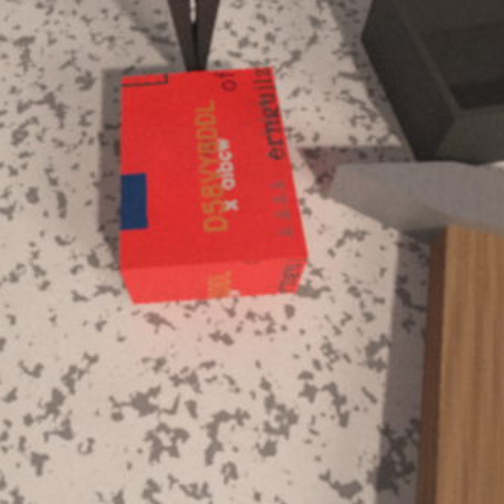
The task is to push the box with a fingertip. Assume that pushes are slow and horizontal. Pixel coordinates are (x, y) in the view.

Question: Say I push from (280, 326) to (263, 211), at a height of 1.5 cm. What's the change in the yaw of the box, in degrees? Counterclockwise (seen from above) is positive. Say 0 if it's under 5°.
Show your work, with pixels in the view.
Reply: In the view, it goes mostly up.
The center of mass is at (205, 181). Projected to the push's height, it's at (205, 186).
The push's line passes right of the center of mass.
Pushing up, right of the center of mass, turns it counterclockwise.
Answer: 20
